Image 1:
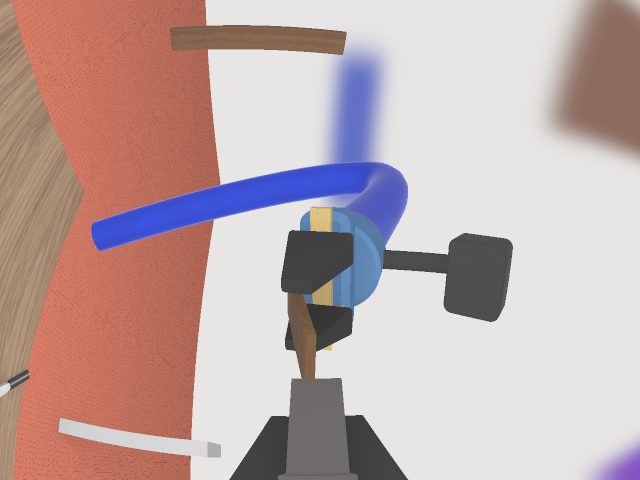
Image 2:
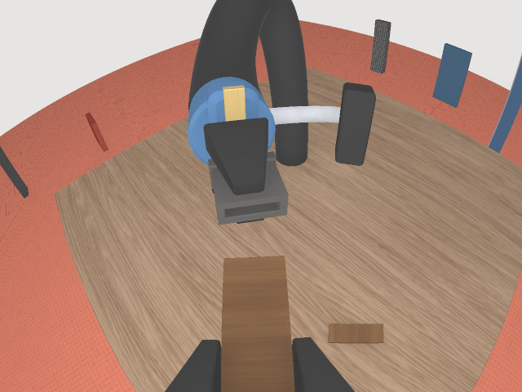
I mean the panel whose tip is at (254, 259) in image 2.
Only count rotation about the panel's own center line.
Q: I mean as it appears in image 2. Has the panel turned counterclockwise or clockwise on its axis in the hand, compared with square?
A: Counterclockwise
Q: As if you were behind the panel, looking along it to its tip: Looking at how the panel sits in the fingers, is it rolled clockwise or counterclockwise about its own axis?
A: Counterclockwise
